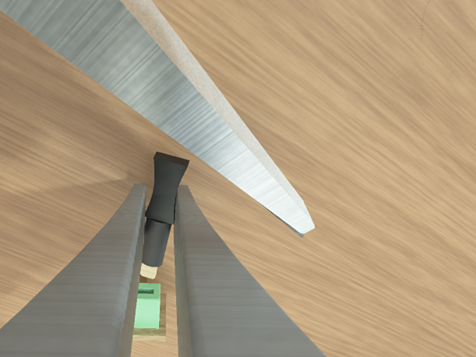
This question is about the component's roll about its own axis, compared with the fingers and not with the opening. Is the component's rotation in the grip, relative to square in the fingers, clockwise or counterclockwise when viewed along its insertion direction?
Clockwise
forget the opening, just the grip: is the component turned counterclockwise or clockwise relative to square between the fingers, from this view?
clockwise
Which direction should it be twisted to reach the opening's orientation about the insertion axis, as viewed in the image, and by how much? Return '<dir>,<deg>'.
counterclockwise,12.9
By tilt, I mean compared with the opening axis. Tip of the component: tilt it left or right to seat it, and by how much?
Right by 6.6°
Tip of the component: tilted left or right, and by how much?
Left by 6.6°
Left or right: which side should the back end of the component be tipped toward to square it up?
Left
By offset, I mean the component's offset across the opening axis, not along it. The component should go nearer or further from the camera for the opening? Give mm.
Further, 1 mm.
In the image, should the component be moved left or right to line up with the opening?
Left
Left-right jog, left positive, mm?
1 mm
